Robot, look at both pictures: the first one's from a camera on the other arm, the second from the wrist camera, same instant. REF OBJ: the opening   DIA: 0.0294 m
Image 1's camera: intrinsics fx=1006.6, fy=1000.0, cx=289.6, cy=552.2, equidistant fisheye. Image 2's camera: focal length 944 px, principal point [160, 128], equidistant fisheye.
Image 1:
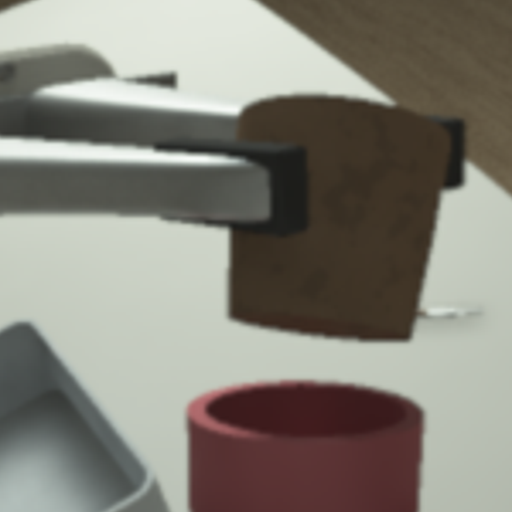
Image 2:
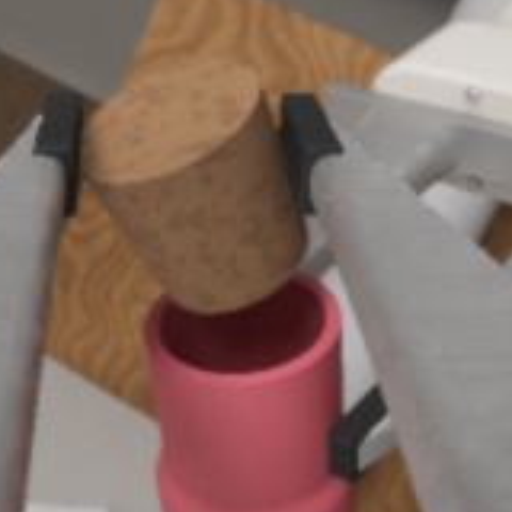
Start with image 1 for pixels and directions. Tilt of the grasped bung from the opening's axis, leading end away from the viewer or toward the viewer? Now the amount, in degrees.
17° toward
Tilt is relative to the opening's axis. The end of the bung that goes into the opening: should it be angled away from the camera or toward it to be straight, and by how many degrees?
Away from the camera, 17°
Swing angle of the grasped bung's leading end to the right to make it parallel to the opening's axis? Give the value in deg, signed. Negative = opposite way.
6
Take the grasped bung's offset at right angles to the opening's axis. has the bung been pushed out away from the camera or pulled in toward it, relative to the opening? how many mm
pulled in toward the camera, 1.4 mm
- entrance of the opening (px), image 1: [305, 408]
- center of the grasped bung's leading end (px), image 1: [319, 328]
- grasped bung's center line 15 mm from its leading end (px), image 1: [332, 225]
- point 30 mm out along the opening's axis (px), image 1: [309, 201]
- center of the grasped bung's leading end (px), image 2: [235, 255]
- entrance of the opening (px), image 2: [242, 320]
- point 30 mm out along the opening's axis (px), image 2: [226, 167]
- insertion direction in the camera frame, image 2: [0.13, 0.90, 0.42]
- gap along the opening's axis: 12.1 mm
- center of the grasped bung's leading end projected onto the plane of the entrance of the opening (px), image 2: [240, 312]
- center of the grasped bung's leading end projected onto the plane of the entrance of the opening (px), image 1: [317, 410]
